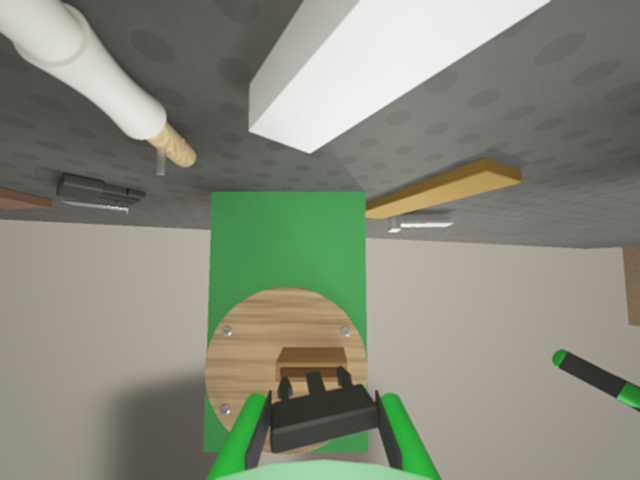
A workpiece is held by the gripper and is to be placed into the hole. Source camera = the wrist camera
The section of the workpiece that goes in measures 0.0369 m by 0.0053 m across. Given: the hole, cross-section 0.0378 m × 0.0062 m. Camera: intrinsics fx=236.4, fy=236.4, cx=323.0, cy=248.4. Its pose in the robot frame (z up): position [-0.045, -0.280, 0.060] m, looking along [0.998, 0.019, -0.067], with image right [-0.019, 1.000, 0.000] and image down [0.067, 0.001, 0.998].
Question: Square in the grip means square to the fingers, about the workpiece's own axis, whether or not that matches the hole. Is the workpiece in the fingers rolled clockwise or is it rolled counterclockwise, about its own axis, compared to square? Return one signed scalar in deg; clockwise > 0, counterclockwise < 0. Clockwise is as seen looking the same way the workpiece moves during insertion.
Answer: -6
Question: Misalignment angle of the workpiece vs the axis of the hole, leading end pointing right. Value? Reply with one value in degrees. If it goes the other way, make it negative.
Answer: -10
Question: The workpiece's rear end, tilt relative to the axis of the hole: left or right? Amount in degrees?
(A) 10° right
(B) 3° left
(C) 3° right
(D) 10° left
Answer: A
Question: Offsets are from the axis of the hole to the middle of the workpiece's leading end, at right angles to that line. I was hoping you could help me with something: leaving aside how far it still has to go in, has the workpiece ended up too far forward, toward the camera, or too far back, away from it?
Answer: forward
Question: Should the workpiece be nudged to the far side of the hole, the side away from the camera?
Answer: Yes
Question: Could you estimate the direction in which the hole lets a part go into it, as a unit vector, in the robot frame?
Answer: [1.00, 0.02, 0.00]
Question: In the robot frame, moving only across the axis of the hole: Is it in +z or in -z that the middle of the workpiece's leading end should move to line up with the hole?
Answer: +z
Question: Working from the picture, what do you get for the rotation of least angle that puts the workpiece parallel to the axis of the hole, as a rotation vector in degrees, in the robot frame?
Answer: [0, 0, 10]
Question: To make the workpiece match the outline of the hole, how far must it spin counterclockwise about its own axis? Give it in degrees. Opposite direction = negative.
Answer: -6
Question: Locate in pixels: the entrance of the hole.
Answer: x=311, y=372
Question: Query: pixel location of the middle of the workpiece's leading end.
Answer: x=312, y=376
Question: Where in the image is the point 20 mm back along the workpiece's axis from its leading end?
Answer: x=318, y=397
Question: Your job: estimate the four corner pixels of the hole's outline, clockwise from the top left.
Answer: x=280, y=366, x=343, y=366, x=343, y=377, x=279, y=377
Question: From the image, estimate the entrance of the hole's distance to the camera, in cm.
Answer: 16.0 cm
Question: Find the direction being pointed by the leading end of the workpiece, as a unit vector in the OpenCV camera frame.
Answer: [-0.17, 0.06, 0.98]
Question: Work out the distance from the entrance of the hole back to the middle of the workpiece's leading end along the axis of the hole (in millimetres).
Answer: 16 mm
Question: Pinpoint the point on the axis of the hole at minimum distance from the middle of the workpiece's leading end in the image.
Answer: x=310, y=386
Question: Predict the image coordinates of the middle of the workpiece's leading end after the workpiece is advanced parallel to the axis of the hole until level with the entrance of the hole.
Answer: x=314, y=363
